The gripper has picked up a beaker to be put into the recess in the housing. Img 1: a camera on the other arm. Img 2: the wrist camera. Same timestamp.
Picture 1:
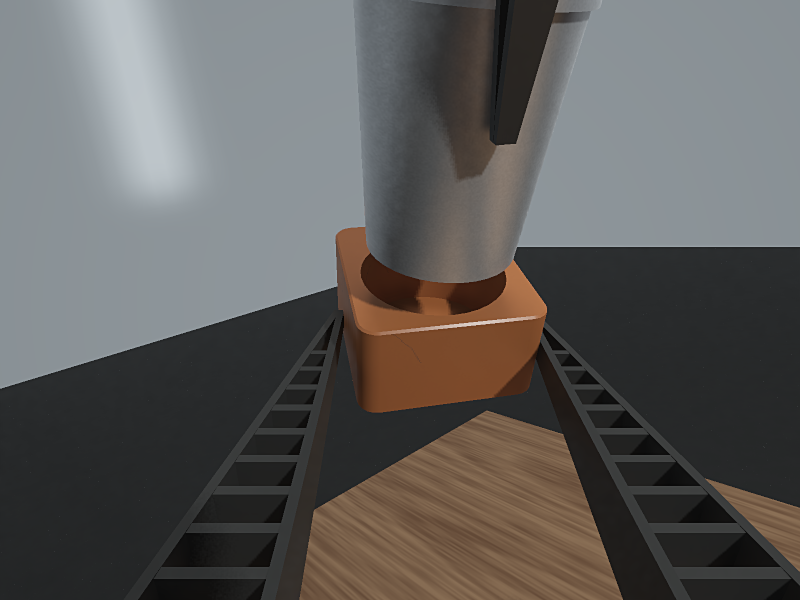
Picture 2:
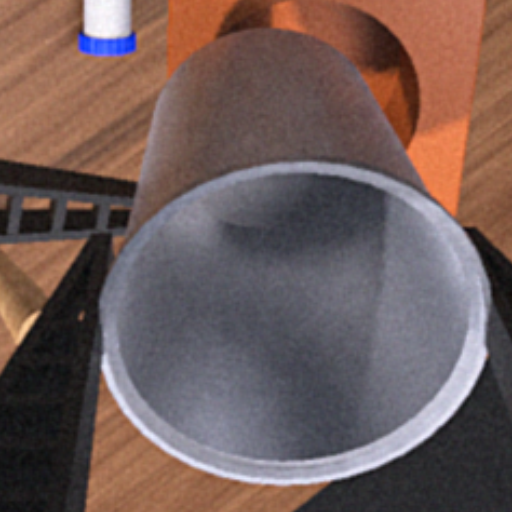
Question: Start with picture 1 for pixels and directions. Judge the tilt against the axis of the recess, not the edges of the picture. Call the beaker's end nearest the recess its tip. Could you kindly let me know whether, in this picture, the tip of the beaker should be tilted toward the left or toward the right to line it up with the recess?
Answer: The tip should be tilted toward the right.
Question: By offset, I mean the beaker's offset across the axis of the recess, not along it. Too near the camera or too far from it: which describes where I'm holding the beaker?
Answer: Too near the camera.
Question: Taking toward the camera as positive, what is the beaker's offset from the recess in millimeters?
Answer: 8.7 mm
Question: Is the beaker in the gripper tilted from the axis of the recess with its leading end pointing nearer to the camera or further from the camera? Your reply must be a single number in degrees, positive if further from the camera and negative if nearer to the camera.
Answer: -1.3
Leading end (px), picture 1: (439, 243)
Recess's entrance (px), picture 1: (433, 271)
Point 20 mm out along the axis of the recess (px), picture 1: (438, 209)
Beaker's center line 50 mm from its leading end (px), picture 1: (465, 37)
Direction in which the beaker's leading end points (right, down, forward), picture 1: [-0.07, 0.82, 0.56]
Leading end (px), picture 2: (264, 133)
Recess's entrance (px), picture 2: (305, 109)
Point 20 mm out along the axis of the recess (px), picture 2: (315, 155)
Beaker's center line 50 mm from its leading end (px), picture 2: (287, 292)
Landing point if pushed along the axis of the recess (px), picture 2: (259, 101)
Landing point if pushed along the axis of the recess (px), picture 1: (435, 288)
